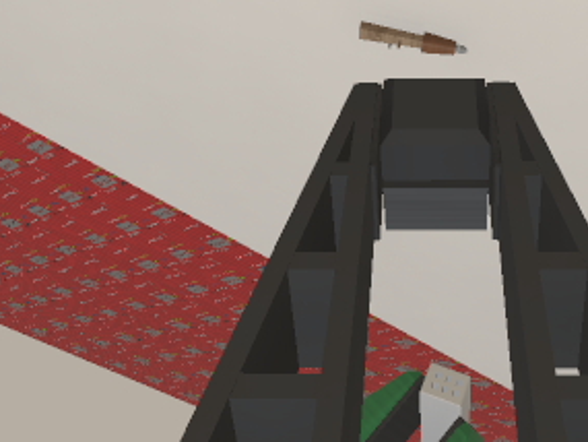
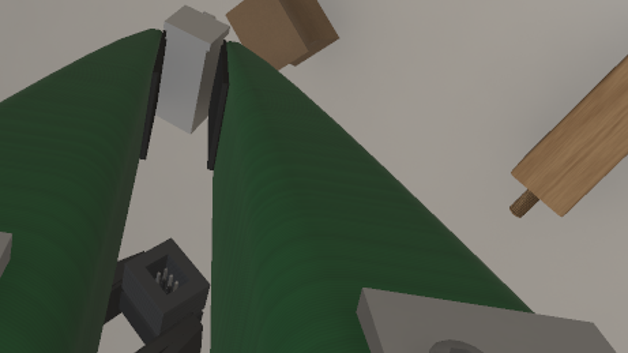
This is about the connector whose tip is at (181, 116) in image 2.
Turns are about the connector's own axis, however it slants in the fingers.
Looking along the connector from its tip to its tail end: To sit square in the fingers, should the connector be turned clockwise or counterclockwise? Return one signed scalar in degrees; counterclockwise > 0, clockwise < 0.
-28
